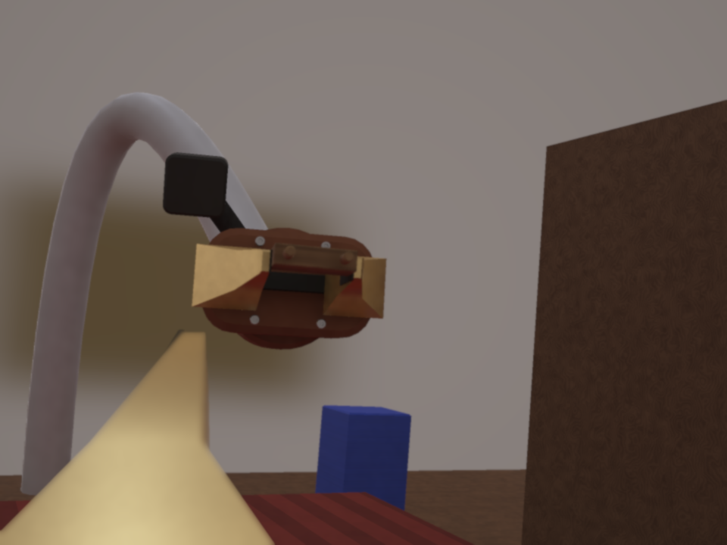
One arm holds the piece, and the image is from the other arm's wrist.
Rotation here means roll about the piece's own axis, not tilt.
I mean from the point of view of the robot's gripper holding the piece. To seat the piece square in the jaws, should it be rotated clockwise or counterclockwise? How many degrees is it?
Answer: clockwise, 1°
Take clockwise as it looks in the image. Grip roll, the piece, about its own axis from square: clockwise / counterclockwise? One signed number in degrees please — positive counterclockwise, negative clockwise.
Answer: -1
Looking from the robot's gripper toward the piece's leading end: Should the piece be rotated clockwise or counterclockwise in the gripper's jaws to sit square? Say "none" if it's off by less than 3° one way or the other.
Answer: none
